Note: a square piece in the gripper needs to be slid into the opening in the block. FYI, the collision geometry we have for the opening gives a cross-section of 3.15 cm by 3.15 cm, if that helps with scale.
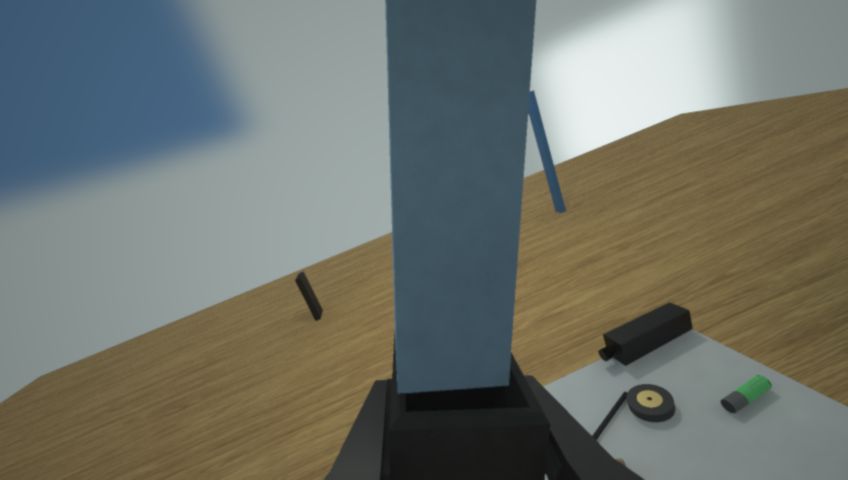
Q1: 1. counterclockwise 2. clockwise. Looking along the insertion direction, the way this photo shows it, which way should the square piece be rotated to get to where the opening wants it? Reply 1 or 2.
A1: 2
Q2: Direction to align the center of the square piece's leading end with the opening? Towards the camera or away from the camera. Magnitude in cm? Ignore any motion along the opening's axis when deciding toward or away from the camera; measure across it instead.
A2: Away, 0.05 cm
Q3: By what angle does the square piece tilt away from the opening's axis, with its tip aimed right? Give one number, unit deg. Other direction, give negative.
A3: 0
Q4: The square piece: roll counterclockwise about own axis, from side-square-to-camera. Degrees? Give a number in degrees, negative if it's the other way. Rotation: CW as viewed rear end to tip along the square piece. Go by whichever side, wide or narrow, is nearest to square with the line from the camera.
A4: 10
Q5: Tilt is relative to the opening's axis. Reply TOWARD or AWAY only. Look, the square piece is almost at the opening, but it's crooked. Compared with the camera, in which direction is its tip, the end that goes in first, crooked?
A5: AWAY
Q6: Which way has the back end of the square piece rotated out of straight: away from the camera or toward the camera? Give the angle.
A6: Toward the camera, 2°
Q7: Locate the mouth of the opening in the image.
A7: (458, 372)
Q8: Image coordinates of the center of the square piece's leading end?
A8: (445, 358)
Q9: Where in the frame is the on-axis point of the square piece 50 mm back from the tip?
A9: (447, 185)
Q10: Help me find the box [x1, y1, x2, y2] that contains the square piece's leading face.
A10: [396, 331, 505, 393]
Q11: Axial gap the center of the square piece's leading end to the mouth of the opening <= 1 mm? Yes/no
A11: No
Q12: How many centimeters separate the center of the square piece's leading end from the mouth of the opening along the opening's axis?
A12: 0.47 cm
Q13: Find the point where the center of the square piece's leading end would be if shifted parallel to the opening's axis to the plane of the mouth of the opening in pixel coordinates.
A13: (444, 372)
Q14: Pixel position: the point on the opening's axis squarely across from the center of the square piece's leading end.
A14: (459, 357)
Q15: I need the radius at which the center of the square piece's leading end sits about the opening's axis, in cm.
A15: 0.41 cm
